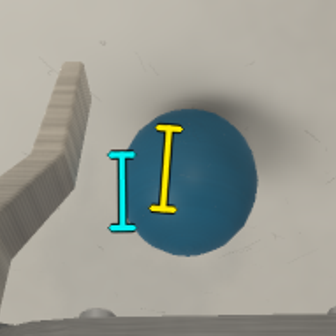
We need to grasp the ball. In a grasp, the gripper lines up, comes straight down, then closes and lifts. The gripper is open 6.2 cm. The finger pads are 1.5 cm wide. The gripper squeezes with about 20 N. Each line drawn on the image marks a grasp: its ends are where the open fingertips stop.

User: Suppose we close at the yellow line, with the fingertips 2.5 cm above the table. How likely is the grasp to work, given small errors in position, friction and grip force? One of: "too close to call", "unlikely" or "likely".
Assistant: likely
